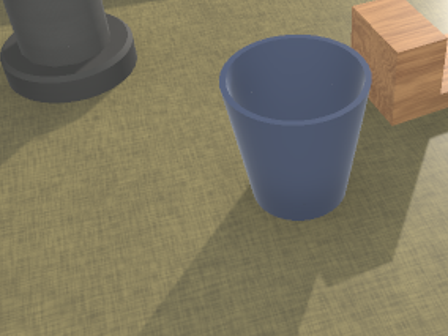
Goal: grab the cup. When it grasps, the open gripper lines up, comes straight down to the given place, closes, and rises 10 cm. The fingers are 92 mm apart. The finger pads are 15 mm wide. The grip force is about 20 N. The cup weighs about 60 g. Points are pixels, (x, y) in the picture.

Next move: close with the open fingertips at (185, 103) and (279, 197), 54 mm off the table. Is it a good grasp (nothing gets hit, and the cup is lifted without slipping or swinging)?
No
